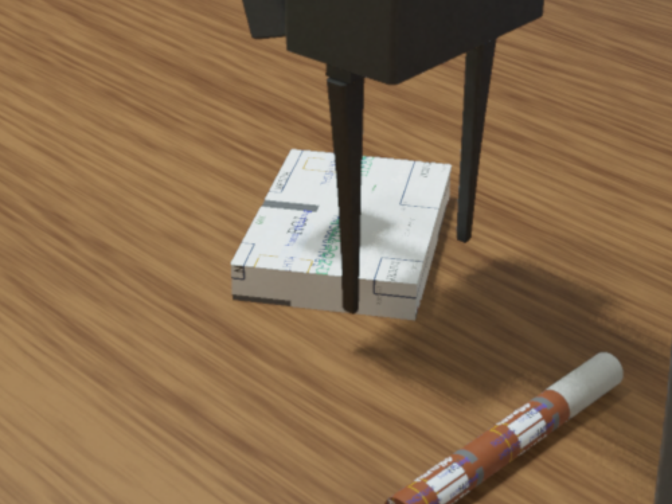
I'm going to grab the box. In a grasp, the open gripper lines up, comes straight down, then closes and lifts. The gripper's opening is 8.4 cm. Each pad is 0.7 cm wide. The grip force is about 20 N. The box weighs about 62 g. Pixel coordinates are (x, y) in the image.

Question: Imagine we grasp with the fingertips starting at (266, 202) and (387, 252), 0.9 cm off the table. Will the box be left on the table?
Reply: Yes
